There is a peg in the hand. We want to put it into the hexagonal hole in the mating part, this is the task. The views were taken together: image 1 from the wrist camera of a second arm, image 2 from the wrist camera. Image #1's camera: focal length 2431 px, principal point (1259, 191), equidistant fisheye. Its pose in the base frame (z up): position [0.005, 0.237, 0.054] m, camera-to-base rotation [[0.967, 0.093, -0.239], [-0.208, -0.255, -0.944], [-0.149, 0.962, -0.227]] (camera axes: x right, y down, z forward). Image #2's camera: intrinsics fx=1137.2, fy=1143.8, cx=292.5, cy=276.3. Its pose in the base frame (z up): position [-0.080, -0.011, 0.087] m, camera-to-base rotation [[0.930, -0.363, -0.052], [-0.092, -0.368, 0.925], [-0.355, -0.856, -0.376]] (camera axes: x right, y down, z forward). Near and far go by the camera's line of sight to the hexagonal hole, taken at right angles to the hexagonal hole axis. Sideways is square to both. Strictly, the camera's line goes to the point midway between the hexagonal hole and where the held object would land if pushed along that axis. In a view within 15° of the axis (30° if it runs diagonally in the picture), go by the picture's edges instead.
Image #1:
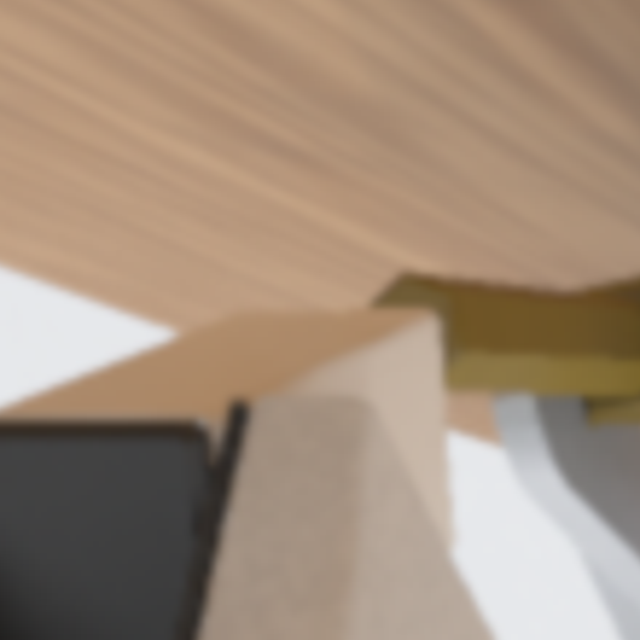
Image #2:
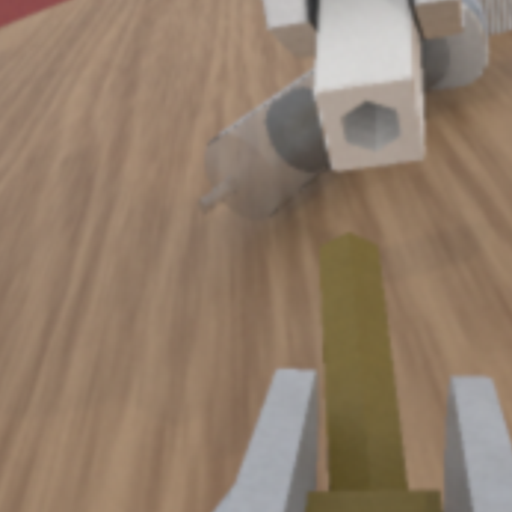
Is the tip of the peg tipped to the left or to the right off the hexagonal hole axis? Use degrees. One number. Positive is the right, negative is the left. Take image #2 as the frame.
-3

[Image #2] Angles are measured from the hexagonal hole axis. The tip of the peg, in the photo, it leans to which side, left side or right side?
left

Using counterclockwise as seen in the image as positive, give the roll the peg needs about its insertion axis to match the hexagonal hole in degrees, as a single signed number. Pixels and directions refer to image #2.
10

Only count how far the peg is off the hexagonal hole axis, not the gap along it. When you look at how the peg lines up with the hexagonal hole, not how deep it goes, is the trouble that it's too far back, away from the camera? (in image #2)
Yes

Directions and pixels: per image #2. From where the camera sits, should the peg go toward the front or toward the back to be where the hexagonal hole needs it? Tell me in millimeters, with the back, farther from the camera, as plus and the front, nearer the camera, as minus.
-3 mm

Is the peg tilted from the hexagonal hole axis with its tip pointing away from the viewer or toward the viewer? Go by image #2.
away

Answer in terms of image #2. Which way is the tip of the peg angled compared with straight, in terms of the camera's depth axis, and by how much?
Away from the camera, 11°
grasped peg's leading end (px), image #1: (411, 331)
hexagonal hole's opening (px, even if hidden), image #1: (342, 433)
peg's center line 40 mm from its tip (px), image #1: (622, 345)
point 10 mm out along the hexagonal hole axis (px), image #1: (402, 399)
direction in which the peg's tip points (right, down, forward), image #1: [-0.08, -0.08, -0.99]
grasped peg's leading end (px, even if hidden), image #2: (348, 258)
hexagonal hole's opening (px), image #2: (371, 126)
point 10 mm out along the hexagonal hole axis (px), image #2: (371, 178)
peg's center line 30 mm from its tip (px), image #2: (362, 433)
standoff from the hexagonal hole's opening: 21 mm
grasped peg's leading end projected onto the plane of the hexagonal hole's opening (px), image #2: (350, 143)
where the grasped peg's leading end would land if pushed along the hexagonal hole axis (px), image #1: (288, 392)
